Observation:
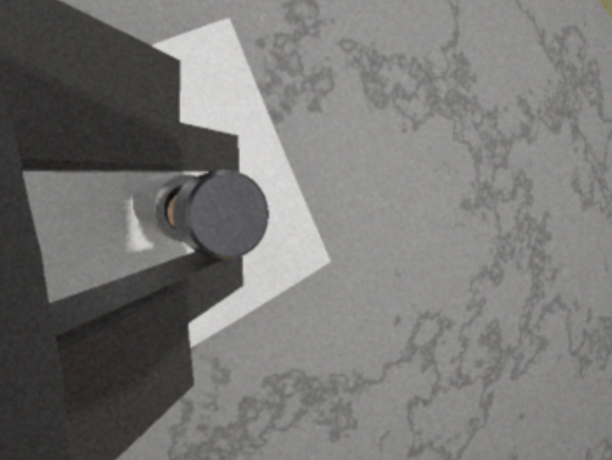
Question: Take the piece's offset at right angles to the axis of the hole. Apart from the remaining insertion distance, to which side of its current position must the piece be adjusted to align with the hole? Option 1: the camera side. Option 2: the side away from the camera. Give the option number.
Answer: 2
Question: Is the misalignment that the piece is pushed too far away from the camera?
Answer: No
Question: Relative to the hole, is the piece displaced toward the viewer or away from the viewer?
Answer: Toward the viewer
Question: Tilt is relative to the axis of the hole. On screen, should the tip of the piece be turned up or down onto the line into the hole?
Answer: up
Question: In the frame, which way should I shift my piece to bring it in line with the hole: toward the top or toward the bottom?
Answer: top
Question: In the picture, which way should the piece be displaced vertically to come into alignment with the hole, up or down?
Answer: Up
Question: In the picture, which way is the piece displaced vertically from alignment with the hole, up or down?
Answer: Down
